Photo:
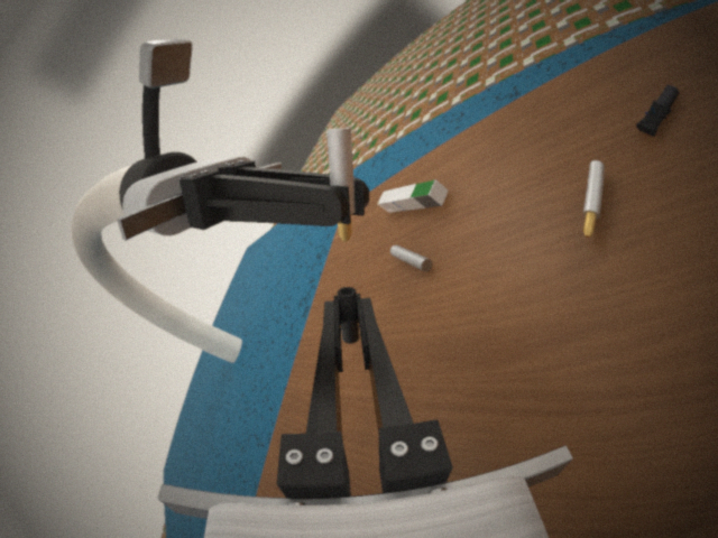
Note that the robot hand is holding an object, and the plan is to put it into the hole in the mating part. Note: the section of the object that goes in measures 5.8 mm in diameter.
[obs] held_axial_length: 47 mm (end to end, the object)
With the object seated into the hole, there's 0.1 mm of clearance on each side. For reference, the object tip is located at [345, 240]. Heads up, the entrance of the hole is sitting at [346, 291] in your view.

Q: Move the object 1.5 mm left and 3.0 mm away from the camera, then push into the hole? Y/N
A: Yes. It's already straight, so go ahead.

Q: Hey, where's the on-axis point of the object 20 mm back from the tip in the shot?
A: [342, 195]

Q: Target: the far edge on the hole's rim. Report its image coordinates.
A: [346, 287]

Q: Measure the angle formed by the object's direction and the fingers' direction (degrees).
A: 91

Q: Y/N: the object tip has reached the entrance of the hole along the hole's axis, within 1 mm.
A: No

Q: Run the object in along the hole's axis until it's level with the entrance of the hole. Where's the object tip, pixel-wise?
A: [350, 294]

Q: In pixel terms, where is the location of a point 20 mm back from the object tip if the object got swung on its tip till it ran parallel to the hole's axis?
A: [342, 195]

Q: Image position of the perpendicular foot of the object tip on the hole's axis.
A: [342, 237]

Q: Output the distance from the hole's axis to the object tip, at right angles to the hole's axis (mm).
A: 3.4
